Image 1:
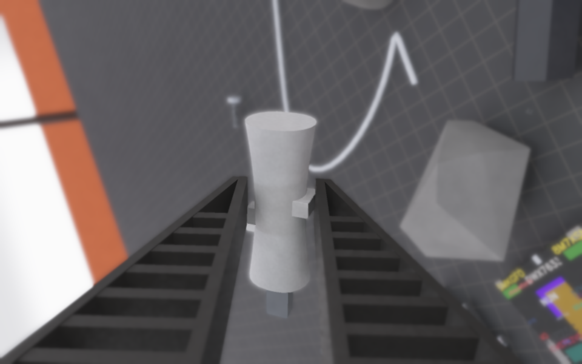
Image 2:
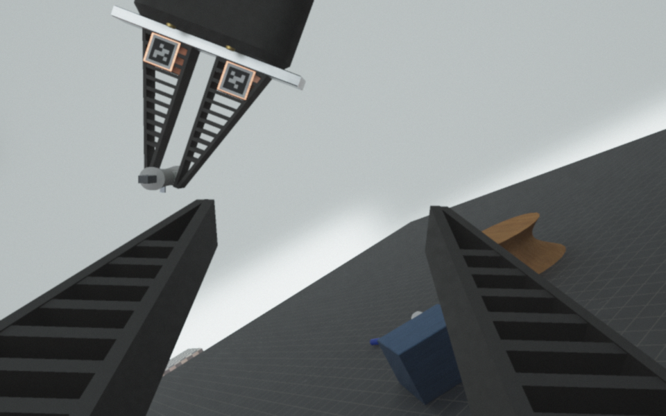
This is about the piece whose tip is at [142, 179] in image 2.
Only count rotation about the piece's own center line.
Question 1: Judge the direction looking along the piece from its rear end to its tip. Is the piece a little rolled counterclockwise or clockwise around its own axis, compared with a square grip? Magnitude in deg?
clockwise, 19°
